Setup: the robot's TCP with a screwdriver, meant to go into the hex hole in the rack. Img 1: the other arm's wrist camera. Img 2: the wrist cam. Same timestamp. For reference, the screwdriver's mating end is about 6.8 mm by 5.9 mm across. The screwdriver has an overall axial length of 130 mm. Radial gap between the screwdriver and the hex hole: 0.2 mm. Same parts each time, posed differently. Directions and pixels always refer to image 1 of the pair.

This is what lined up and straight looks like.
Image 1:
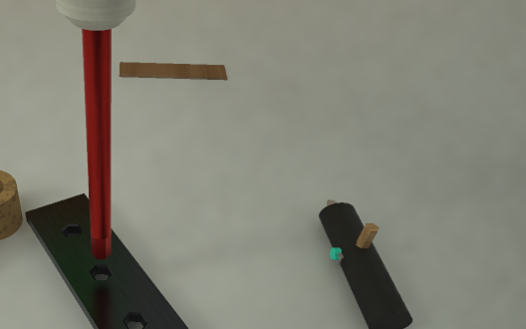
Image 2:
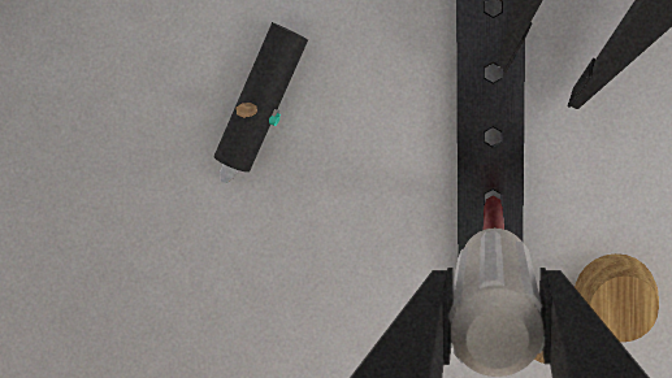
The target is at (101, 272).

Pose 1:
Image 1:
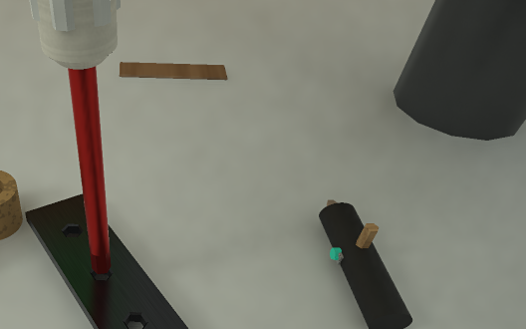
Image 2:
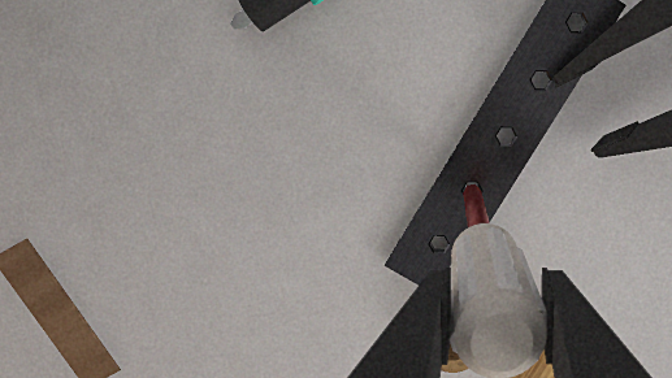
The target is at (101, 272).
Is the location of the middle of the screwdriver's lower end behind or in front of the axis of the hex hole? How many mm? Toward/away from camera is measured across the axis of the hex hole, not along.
0 mm
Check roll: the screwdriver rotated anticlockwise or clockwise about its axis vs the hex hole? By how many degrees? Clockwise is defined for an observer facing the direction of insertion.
Anticlockwise, 9°
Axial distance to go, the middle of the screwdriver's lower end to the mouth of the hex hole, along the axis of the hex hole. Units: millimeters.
2 mm

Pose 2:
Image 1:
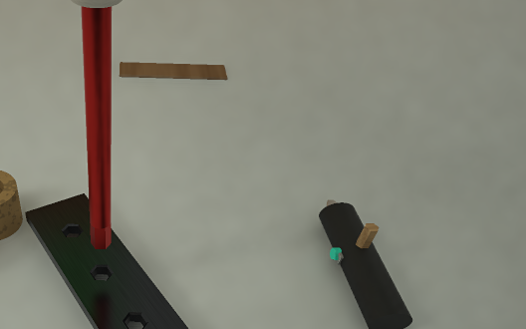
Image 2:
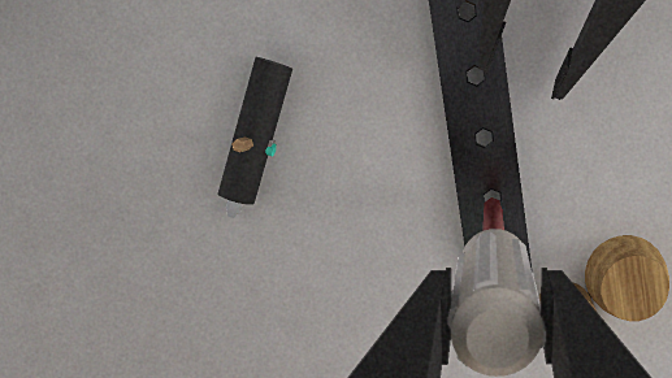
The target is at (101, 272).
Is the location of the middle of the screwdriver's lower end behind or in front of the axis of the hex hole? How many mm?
0 mm
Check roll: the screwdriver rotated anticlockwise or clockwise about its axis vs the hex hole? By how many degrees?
0°
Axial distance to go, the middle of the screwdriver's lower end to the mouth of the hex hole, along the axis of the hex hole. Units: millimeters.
14 mm

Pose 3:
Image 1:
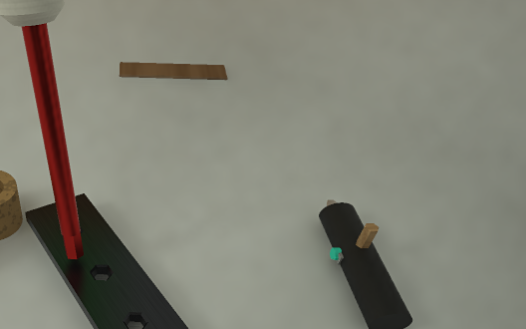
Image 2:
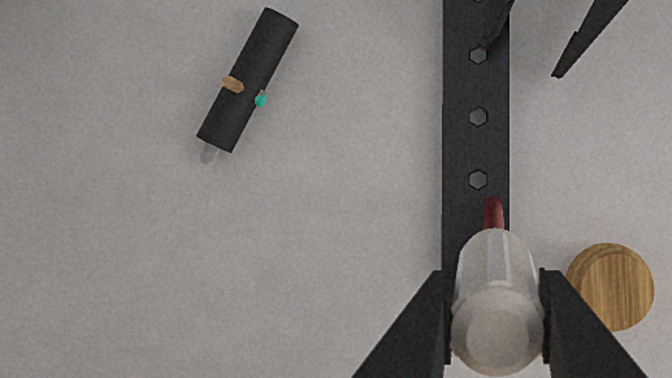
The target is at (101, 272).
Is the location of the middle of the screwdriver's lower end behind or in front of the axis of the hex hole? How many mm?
Behind, 6 mm
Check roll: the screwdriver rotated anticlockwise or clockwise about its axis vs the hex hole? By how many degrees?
Clockwise, 11°
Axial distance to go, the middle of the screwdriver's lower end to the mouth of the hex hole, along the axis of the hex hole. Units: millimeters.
3 mm

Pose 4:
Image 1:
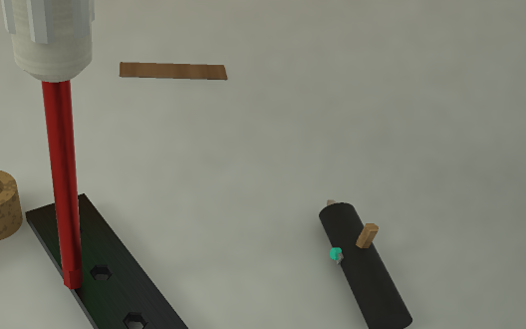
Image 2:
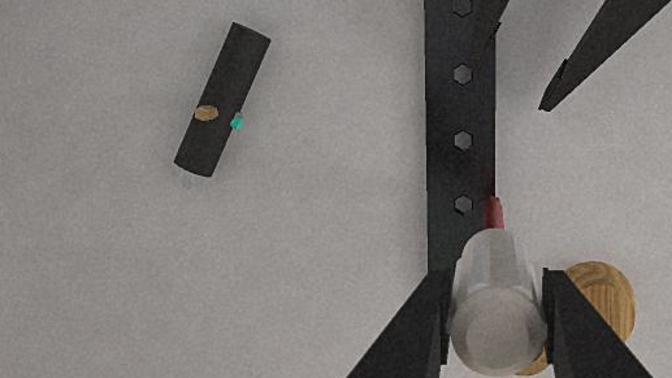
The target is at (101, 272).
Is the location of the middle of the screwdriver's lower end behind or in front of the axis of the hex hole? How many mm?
In front, 5 mm
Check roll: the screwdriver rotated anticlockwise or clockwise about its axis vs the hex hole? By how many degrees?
Anticlockwise, 18°
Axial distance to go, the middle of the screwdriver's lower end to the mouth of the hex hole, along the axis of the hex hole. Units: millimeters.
1 mm

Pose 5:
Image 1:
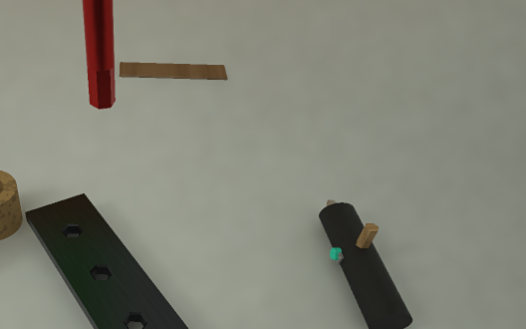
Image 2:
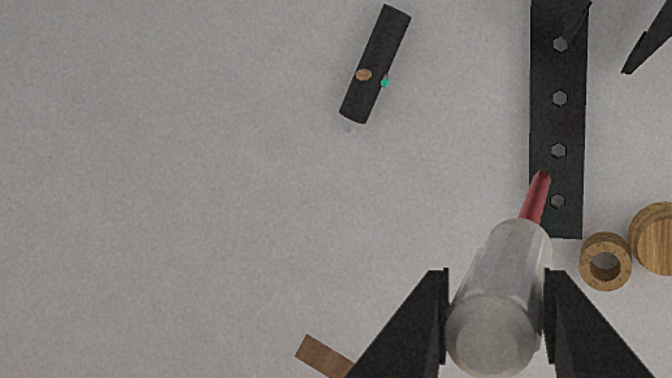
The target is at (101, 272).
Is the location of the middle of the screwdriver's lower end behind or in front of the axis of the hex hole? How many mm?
Behind, 1 mm
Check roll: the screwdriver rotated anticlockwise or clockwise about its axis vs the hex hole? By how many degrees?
Anticlockwise, 15°
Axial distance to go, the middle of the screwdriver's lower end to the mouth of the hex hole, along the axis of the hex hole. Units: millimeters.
64 mm
